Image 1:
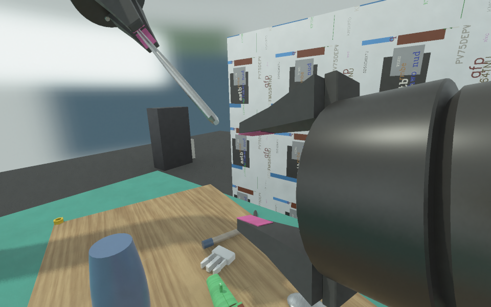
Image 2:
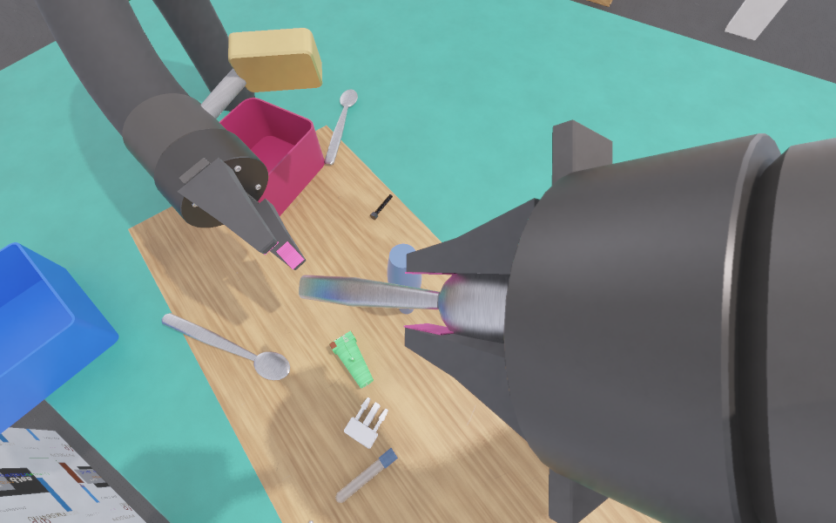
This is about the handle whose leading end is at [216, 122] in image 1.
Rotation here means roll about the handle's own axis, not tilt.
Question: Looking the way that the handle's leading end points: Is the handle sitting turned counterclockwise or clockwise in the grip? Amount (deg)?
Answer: 4° clockwise

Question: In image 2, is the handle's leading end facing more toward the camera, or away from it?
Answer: Away

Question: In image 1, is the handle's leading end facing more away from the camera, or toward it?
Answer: Toward
